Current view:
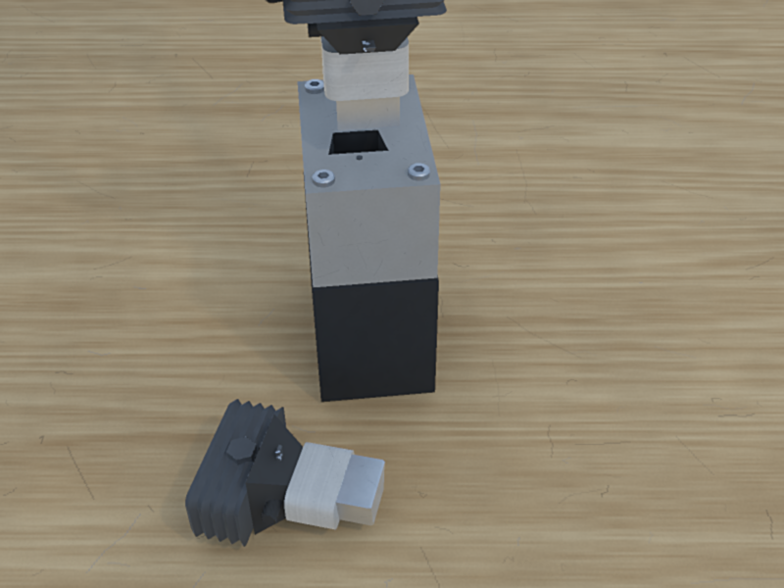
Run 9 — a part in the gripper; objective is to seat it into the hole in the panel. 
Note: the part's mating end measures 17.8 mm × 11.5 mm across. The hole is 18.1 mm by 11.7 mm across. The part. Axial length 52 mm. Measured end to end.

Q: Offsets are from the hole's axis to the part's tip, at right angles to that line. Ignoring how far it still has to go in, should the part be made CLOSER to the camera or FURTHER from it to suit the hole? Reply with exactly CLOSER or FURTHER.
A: FURTHER
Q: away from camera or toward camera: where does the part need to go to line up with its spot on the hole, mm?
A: away from camera, 4.6 mm
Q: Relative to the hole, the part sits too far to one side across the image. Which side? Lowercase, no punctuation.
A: right
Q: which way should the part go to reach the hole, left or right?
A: left
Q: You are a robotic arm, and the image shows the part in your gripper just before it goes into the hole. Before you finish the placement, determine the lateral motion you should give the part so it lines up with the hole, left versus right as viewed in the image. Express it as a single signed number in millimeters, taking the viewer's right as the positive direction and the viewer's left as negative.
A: -3.1 mm
